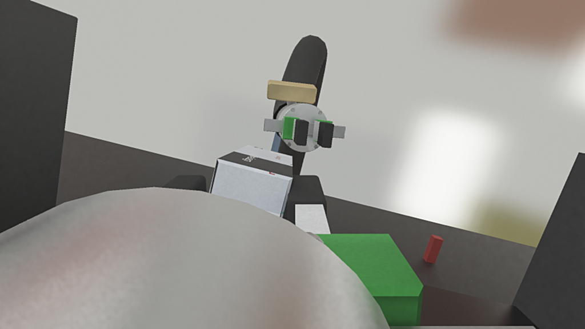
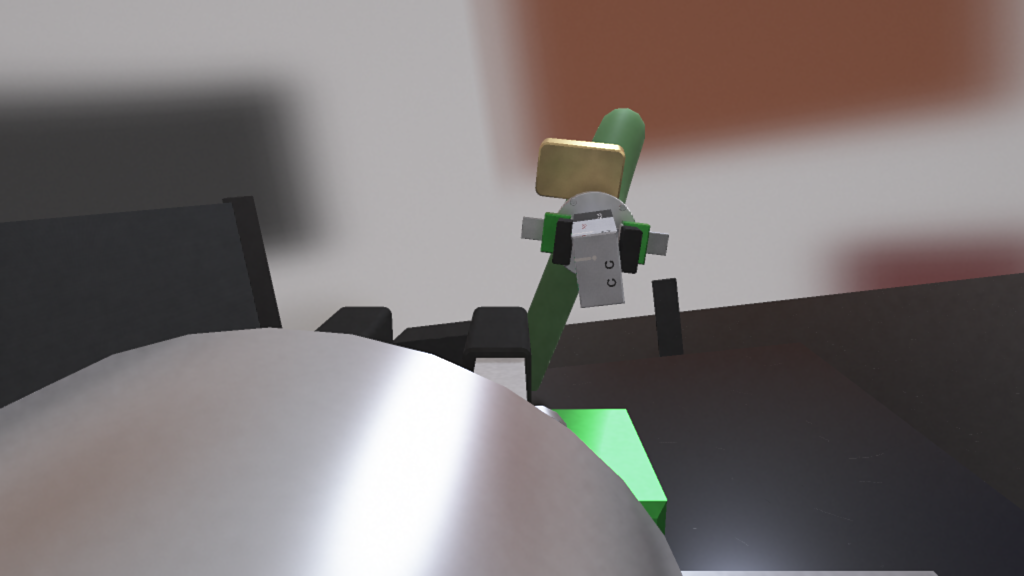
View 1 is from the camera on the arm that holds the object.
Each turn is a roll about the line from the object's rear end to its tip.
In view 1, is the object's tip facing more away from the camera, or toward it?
Away

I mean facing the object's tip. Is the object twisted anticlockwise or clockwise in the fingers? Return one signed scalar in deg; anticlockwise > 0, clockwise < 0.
15

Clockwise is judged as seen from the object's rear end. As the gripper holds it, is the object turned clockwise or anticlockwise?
Clockwise

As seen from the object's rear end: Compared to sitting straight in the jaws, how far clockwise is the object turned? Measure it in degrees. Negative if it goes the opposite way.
15

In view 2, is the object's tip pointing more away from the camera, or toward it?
Toward
